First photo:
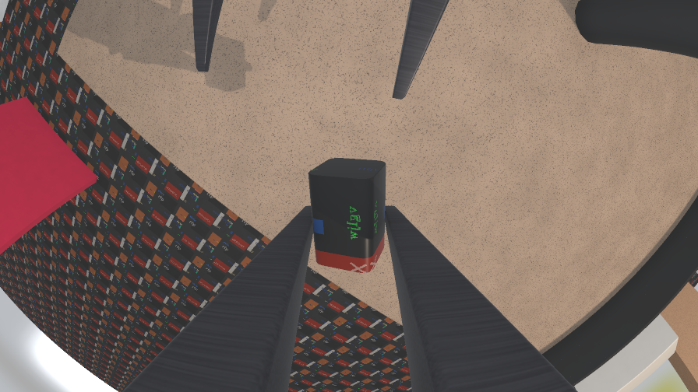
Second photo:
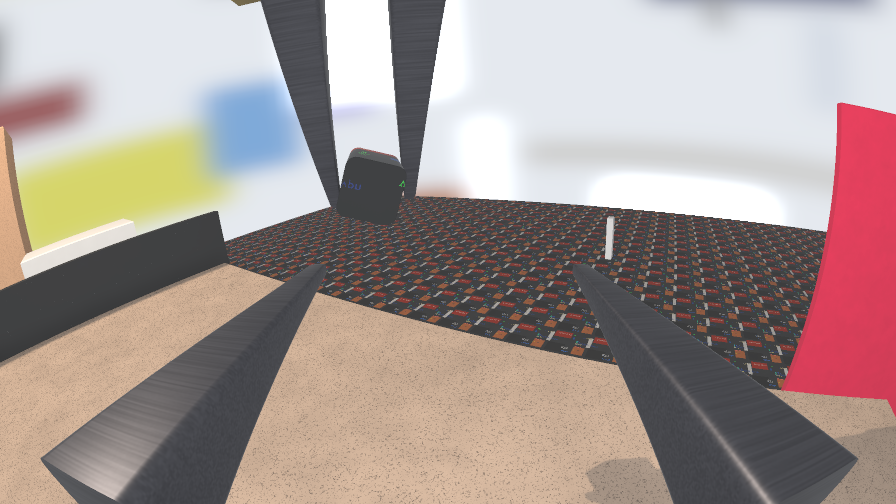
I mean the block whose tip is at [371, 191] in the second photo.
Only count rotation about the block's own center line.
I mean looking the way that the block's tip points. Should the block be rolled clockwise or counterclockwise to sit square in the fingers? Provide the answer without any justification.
Clockwise
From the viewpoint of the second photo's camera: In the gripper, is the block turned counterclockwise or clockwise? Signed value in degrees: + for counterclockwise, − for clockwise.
-20
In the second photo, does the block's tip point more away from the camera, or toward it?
Toward
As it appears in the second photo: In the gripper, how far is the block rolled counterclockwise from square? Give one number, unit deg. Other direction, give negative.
-20
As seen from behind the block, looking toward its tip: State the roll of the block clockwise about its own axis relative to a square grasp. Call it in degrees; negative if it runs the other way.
-20
